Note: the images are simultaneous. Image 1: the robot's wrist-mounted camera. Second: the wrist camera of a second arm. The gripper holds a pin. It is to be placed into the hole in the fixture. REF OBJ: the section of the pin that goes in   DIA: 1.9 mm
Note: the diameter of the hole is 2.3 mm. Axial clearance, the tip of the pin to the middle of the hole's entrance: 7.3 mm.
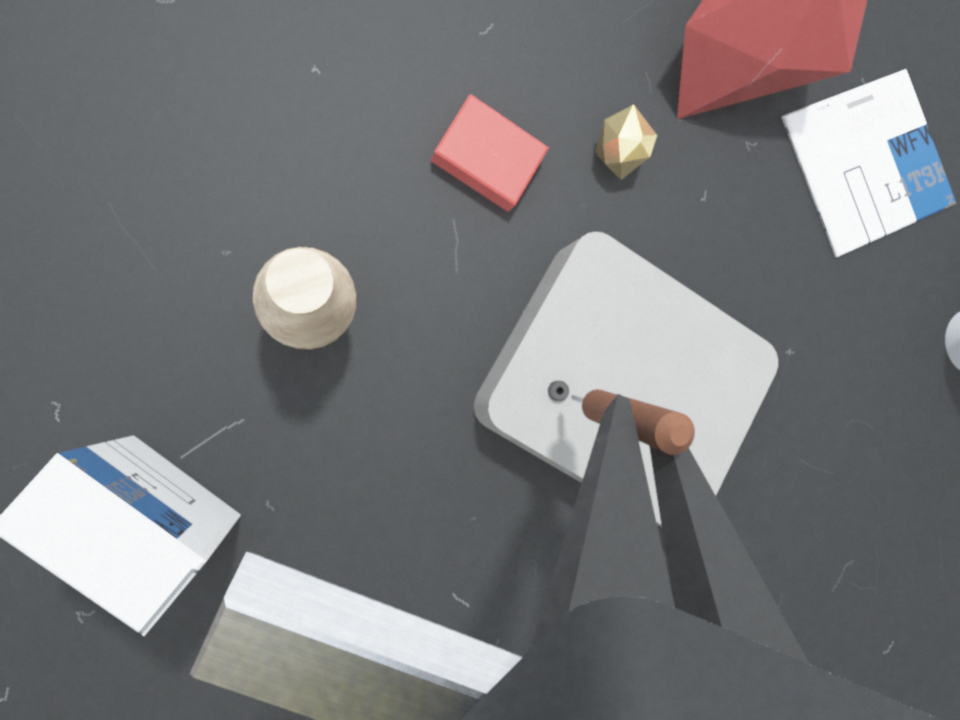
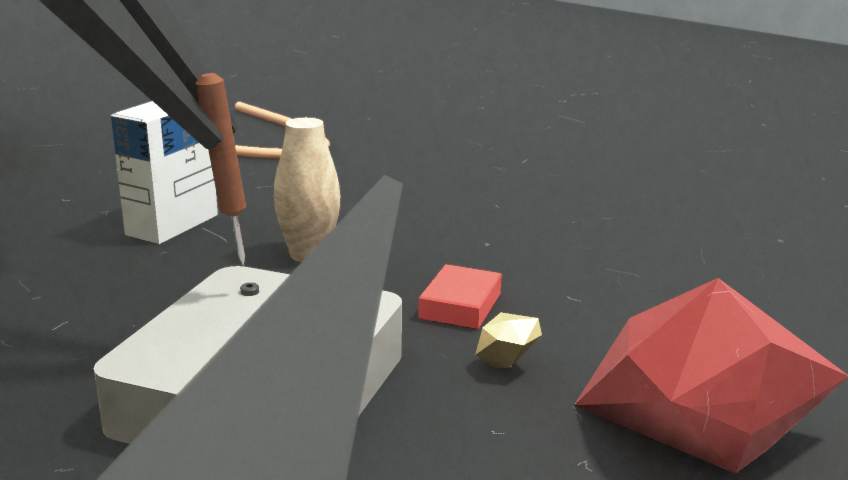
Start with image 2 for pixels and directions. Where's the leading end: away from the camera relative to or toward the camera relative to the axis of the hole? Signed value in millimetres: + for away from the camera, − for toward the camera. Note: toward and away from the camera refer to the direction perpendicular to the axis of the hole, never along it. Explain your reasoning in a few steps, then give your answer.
Image 2: leading end at (243, 264), hole at (249, 285)
Image 1: leading end at (571, 396), hole at (560, 390)
Let g be the gap along the axis, d the offset away from image 2's camera, and s the offset to the right in image 2
s ≈ -1.4 mm
In image 2 it looks 6.4 mm out along the axis: 0.9 g + 0.44 d = 6.4
In image 1 it looks 2.9 mm out along the axis: 0.33 g - 0.94 d - 0.02 s = 2.9
Solving: g = 7.3 mm, d = -0.5 mm
=> -0.5
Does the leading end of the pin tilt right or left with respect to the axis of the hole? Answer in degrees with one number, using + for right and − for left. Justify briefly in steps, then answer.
Leading end at (243, 264)
50 mm back along its center line: (213, 102)
If it were straight, that would be at (232, 101)
The difference has a component of 19.4 px left
At about 3.67 px/mm, that's 19.4 / 3.67 = 5.3 mm
Its rear end leans asin(5.3 / 50) = 6° that way, so its leading end points right
=> 6
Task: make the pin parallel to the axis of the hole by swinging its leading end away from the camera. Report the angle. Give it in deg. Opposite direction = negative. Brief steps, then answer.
Leading end at (243, 264)
50 mm back along its center line: (213, 102)
If it were straight, that would be at (232, 101)
The difference has a component of 1.2 px away from the camera
At about 0.93 px/mm, that's 1.2 / 0.93 = 1.3 mm
Its rear end leans asin(1.3 / 50) = 1° that way, so its leading end points toward the camera
=> 1
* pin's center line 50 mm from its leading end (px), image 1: (659, 427)
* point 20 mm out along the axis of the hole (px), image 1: (587, 391)
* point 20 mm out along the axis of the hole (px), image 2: (245, 224)
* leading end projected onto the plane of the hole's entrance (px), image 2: (244, 286)
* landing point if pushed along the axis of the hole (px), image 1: (561, 395)
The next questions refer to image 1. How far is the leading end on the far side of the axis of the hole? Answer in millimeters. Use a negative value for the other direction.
0.5
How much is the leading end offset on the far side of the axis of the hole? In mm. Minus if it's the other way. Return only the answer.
0.5
